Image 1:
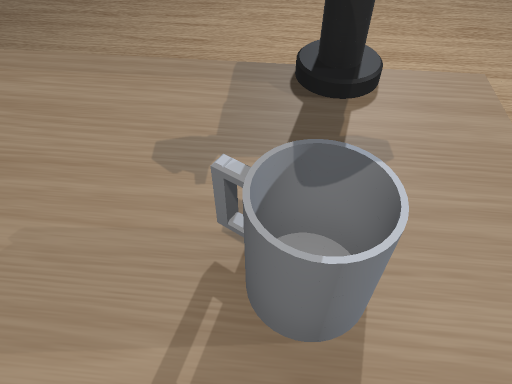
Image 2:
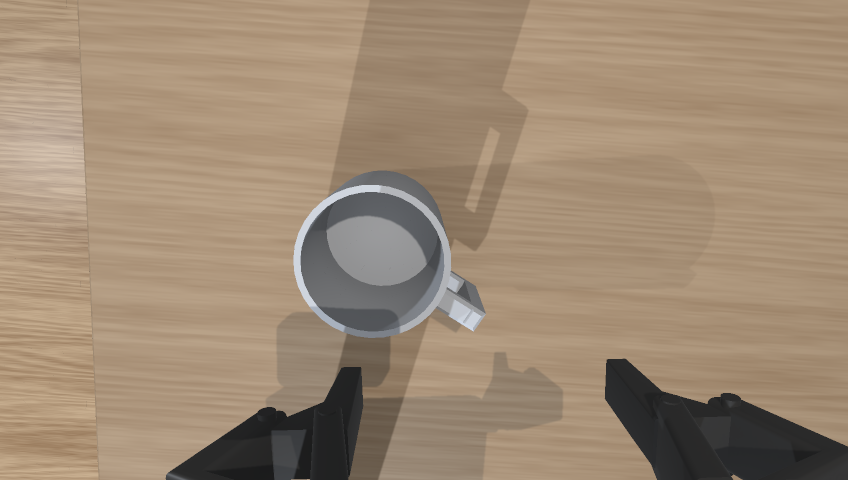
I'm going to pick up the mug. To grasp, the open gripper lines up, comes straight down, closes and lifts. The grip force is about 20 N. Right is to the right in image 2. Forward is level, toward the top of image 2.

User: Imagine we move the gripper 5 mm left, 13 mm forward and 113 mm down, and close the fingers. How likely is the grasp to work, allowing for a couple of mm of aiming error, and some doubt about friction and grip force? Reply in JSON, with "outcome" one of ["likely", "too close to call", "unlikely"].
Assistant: {"outcome": "too close to call"}
